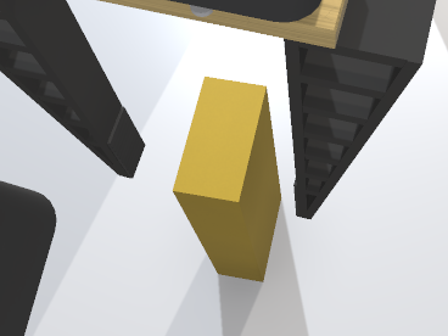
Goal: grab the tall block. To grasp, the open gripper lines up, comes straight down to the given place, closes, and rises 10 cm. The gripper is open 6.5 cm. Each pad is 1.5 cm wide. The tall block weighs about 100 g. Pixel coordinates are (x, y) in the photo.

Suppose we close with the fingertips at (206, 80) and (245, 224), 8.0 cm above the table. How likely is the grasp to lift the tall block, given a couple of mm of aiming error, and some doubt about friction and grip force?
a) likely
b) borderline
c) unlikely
b
